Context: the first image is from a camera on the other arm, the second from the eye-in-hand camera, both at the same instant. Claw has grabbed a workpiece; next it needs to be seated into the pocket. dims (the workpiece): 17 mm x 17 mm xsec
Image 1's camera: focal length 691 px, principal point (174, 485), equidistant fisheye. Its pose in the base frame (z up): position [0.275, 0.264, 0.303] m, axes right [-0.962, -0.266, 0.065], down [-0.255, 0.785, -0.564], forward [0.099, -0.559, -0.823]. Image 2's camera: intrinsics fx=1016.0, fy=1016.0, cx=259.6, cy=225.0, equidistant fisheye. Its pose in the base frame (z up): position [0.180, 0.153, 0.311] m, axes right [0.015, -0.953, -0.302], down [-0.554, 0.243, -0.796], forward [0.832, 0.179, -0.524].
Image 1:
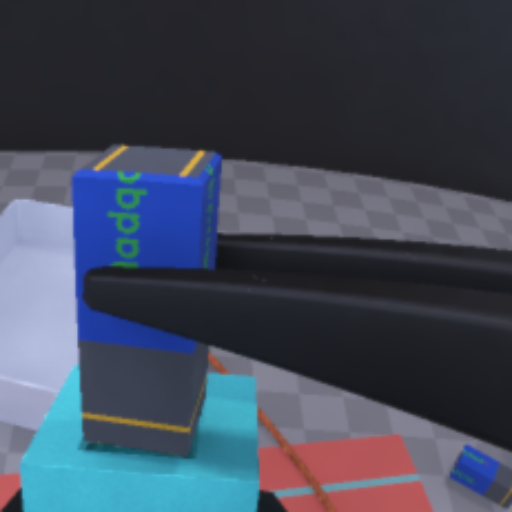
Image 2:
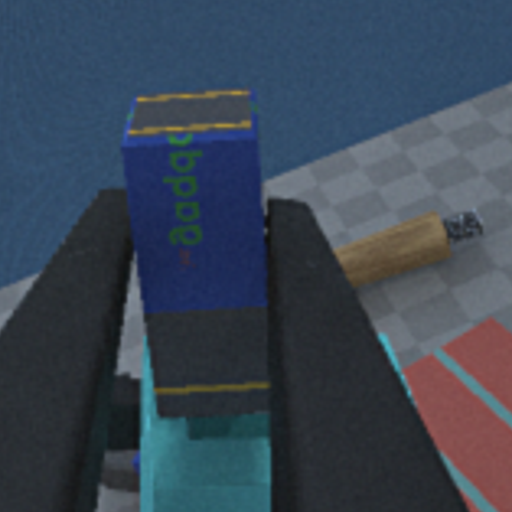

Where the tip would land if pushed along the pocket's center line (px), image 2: (216, 403)
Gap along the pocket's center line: 3.6 mm
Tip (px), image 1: (147, 422)
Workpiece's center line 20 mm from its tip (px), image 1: (148, 314)
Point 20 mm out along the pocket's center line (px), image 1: (145, 319)
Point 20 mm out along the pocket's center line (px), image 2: (257, 287)
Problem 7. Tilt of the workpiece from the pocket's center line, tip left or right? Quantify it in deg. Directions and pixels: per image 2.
7.9° right
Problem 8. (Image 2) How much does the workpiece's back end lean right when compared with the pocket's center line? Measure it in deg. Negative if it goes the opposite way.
-7.9
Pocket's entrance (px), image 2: (247, 398)
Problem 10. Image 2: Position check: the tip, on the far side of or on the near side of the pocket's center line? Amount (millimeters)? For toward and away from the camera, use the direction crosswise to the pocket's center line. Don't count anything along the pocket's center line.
1.9 mm to the near side
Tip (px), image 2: (217, 384)
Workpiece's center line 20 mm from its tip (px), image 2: (206, 271)
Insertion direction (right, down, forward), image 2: [-0.08, 0.89, 0.45]
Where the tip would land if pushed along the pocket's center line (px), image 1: (146, 440)
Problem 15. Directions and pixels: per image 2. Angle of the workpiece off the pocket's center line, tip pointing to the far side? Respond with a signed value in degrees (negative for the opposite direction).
1.7
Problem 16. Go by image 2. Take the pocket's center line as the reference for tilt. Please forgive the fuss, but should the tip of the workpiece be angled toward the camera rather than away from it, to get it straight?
Yes
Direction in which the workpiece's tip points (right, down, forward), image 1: [-0.03, 0.76, 0.65]
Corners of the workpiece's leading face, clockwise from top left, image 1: (115, 392), (200, 403), (183, 456), (89, 442)
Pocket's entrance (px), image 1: (143, 427)
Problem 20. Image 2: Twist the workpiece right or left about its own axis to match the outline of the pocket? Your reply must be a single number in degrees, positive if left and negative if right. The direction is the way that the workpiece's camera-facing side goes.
-6.3
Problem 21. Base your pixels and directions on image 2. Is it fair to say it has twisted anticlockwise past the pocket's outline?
No
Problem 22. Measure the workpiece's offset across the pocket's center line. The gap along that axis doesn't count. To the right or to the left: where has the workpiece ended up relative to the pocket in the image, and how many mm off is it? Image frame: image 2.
To the left, 4.7 mm
